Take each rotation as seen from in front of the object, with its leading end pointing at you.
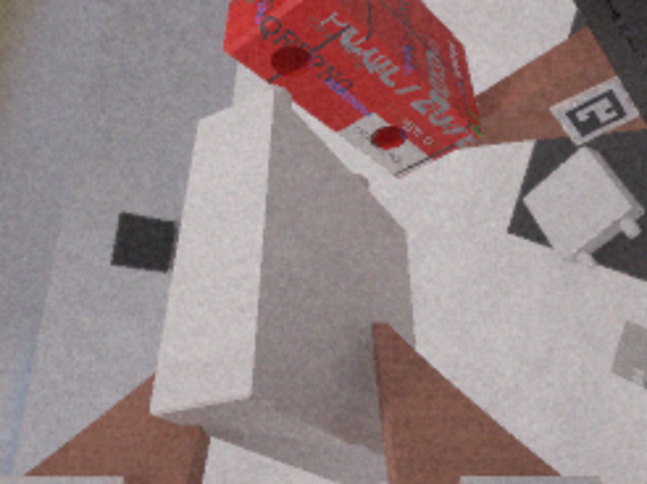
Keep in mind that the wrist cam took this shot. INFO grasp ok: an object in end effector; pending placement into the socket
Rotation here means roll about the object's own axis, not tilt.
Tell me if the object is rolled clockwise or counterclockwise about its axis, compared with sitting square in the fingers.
clockwise

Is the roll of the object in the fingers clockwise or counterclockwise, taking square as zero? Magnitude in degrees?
30.9° clockwise
